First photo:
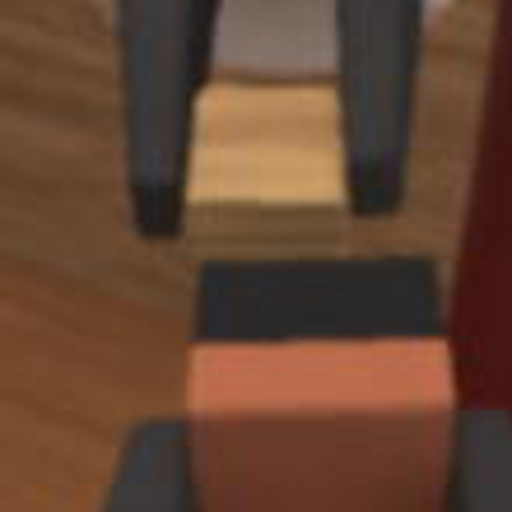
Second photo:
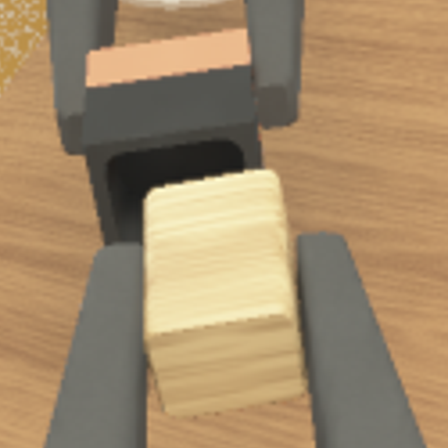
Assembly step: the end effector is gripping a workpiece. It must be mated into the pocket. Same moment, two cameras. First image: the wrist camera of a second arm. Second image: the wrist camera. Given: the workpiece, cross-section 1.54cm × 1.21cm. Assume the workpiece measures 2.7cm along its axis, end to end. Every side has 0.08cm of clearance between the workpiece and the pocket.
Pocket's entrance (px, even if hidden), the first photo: (319, 342)
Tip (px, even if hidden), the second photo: (219, 221)
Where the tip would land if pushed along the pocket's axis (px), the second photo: (216, 169)
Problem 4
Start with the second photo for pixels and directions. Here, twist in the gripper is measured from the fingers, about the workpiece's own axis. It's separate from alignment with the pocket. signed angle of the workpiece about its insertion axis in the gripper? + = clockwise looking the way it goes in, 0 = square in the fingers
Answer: -8°
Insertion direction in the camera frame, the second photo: [-0.01, -0.61, 0.79]
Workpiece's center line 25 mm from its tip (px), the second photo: (226, 354)
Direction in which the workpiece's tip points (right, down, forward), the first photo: [0.00, 0.59, -0.81]
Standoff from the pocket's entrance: 11.8 mm
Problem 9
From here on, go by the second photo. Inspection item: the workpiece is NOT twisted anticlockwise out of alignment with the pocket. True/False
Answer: False
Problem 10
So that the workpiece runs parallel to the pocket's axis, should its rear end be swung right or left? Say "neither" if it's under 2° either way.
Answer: neither
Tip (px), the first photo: (265, 256)
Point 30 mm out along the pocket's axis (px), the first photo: (315, 196)
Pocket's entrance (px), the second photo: (179, 194)
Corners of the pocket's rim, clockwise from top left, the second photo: (100, 155), (240, 135), (254, 232), (121, 250)
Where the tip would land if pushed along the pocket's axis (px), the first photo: (264, 317)
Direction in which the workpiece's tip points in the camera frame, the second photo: [-0.01, -0.62, 0.78]
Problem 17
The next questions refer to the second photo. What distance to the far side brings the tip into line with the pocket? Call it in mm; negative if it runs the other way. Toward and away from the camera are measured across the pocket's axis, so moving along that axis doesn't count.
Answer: +3.3
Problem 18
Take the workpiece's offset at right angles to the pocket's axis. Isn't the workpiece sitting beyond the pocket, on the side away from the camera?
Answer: No
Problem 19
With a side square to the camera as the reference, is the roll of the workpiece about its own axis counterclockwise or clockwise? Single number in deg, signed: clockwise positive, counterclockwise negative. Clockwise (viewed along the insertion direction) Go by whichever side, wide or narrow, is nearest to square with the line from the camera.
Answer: -8
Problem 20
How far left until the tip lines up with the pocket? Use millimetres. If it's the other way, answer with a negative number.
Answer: +4.6
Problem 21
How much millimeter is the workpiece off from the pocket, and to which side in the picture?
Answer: 4.6 mm to the right
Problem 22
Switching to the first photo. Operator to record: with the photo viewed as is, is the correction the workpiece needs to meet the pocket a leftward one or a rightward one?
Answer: Rightward
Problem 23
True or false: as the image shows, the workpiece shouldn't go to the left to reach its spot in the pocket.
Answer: True
